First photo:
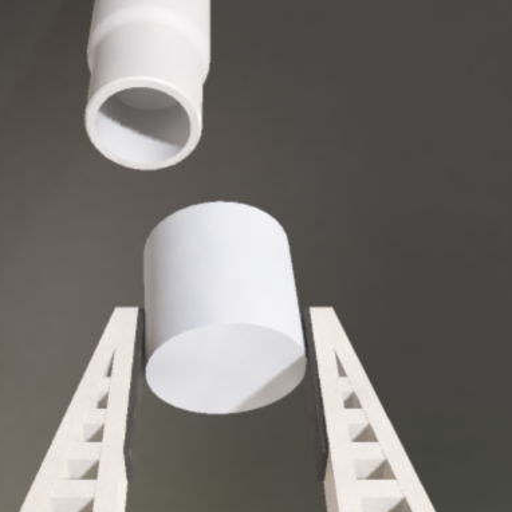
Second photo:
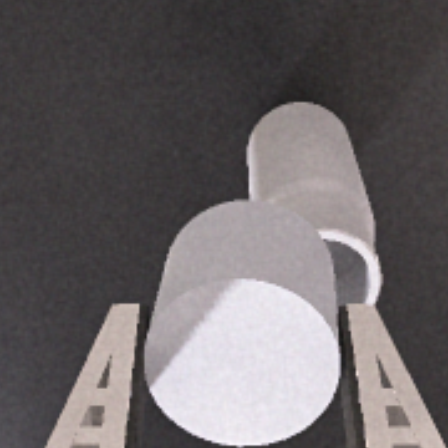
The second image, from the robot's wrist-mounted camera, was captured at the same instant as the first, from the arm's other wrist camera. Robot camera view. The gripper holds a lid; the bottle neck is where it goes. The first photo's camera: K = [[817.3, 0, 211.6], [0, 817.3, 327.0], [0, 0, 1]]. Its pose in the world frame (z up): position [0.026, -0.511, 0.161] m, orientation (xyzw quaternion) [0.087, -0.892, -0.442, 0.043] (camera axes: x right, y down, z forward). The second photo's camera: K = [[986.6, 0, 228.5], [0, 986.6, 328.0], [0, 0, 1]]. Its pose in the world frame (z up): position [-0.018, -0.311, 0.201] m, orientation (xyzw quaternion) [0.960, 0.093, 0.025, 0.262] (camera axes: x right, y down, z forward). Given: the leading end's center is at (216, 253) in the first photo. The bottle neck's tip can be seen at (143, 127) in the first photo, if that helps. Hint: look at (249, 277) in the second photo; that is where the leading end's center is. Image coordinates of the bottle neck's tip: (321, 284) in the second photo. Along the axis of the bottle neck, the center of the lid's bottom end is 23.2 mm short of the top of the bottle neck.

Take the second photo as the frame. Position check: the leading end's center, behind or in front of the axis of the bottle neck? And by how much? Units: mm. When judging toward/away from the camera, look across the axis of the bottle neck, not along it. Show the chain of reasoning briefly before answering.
The second photo: leading end at (249, 277), bottle neck at (321, 284)
The first photo: leading end at (216, 253), bottle neck at (143, 127)
Let g be the gap along the axis, d the offset away from the second photo's camera, and s the offset to the right in the second photo
s ≈ -13.4 mm
In the second photo it looks -3.3 mm out along the axis: 0.48 g + 0.88 d + 0.06 s = -3.3
In the first photo it looks 23.6 mm out along the axis: 0.63 g - 0.75 d + 0.2 s = 23.6
Solving: g = 23.2 mm, d = -15.5 mm
So: In front, 15.5 mm
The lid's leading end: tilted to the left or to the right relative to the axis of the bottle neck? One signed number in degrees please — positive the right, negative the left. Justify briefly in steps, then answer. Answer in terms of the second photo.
Leading end at (249, 277)
20 mm back along its center line: (244, 335)
If it were straight, that would be at (251, 336)
The difference has a component of 7.5 px to the left
At about 6.31 px/mm, that's 7.5 / 6.31 = 1.2 mm
Its rear end leans asin(1.2 / 20) = 3° that way, so its leading end points to the right
So: 3
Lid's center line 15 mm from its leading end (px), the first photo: (221, 310)
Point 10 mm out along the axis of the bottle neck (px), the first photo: (140, 159)
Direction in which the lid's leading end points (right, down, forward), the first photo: [-0.06, -0.80, 0.60]
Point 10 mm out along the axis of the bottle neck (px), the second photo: (325, 308)
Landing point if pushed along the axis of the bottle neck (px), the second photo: (247, 222)
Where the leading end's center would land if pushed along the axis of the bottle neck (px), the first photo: (215, 175)
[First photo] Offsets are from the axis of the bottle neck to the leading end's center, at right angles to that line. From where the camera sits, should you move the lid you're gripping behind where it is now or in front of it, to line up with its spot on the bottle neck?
In front
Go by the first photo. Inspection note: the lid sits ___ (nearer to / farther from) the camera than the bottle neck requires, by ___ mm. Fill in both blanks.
Farther from, 12.7 mm
